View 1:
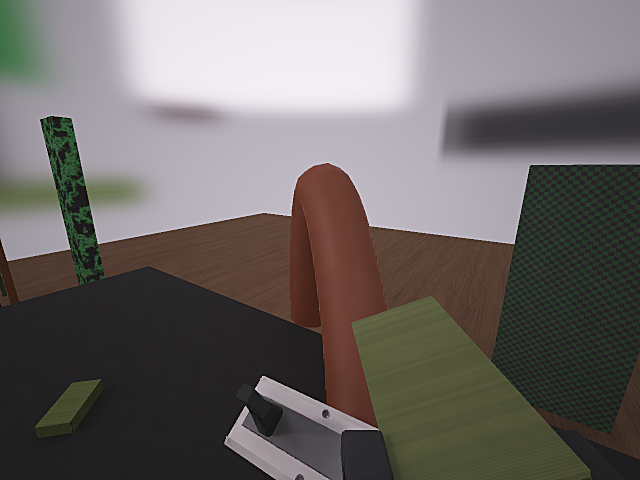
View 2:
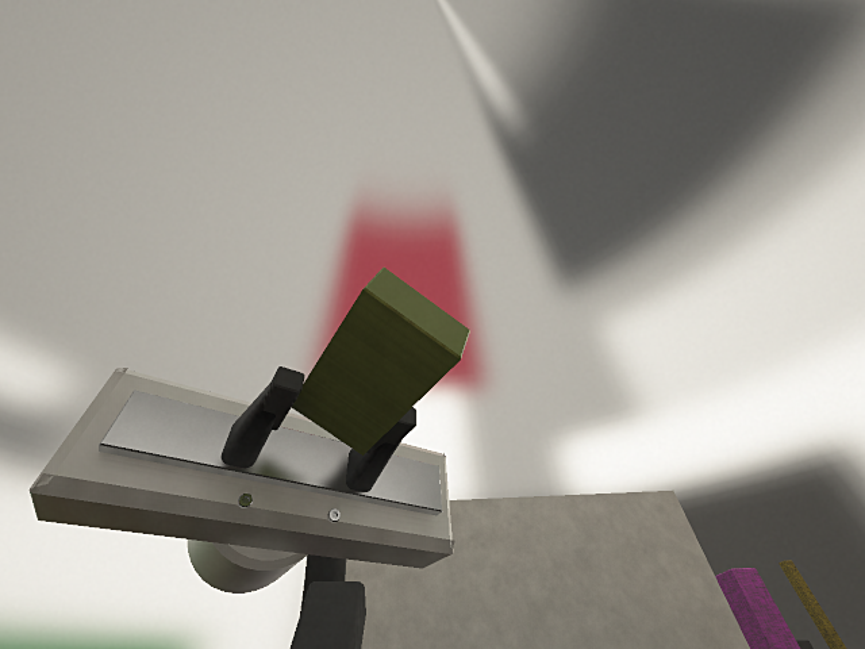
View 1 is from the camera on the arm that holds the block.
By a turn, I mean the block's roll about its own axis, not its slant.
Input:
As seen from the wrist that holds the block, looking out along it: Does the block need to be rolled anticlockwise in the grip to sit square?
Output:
No
